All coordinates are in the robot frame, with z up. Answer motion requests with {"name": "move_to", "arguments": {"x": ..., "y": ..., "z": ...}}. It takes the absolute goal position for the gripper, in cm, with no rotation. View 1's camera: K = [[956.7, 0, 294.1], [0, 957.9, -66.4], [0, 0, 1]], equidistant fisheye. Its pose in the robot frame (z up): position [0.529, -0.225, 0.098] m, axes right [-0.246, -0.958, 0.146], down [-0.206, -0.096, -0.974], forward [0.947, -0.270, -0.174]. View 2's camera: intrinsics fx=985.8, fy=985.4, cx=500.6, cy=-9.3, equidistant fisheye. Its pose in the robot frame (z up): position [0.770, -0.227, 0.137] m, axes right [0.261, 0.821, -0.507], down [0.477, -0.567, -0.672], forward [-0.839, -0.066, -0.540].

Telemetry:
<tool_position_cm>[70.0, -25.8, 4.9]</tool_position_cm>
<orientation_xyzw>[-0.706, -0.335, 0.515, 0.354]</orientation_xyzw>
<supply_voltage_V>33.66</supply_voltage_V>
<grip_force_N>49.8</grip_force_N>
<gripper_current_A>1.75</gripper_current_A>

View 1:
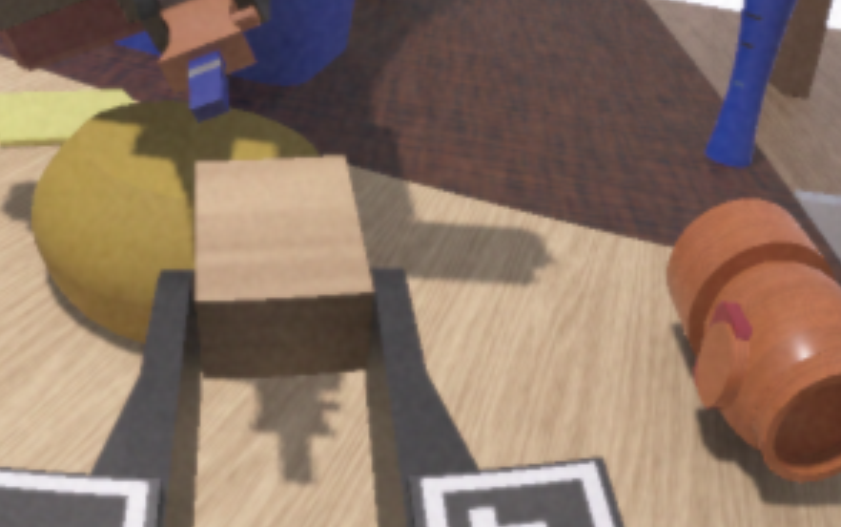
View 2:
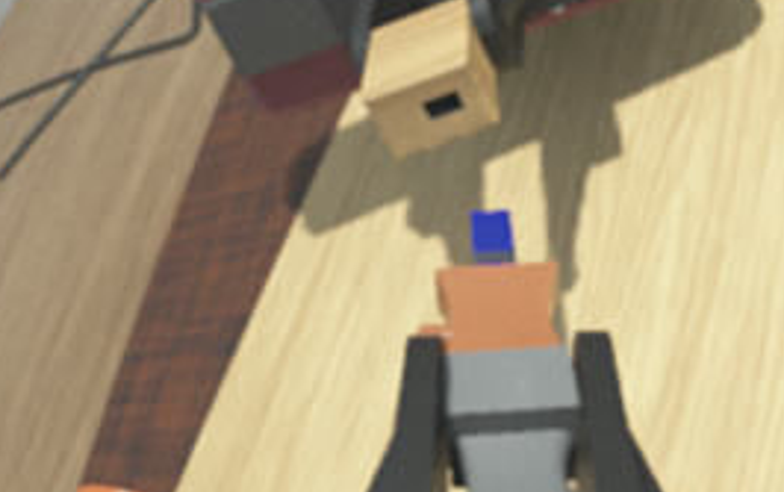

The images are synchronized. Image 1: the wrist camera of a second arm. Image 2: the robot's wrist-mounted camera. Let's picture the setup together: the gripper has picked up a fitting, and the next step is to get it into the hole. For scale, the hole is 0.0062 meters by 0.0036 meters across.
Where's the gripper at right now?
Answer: [70.0, -25.8, 4.9]
